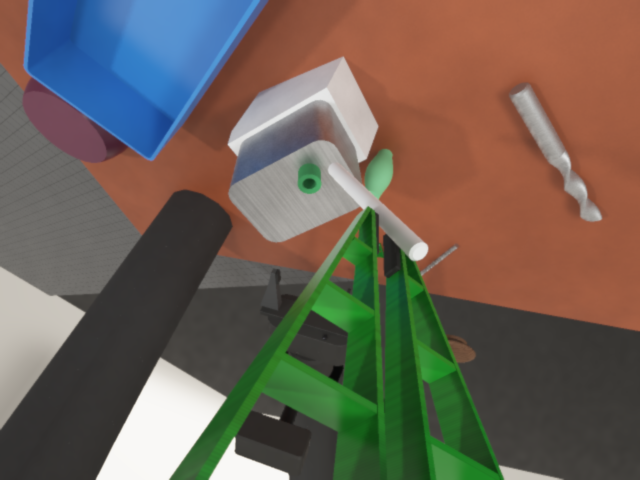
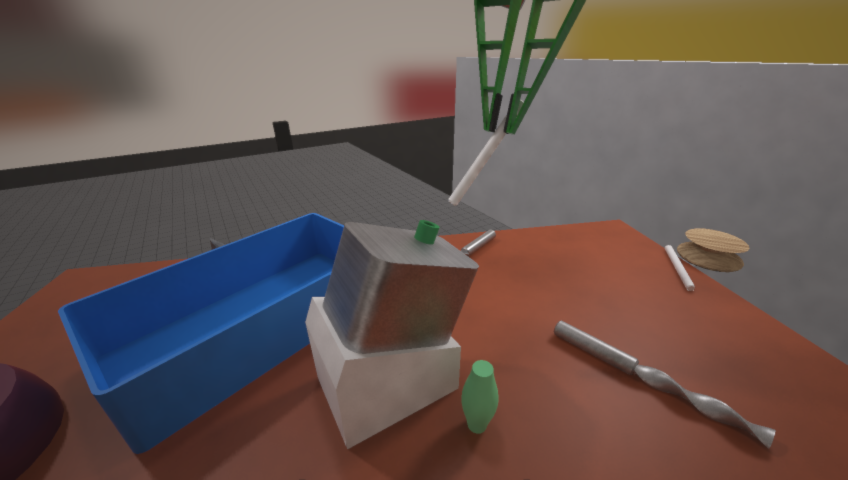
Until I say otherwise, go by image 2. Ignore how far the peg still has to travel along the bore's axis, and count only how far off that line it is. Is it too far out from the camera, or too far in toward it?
Too far out from the camera, 19 mm.
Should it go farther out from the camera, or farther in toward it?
Farther in toward the camera, 19 mm.
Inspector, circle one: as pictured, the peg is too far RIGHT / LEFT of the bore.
Right
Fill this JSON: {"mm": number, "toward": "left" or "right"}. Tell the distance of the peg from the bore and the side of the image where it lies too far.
{"mm": 9, "toward": "right"}
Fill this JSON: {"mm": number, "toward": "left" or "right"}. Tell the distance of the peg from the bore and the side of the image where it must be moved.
{"mm": 9, "toward": "left"}
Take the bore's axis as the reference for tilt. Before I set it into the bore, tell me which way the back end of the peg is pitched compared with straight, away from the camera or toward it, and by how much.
Away from the camera by 14°
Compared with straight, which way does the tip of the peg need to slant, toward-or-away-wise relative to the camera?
Away from the camera
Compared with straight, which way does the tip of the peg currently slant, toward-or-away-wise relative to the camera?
Toward the camera
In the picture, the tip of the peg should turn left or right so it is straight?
right
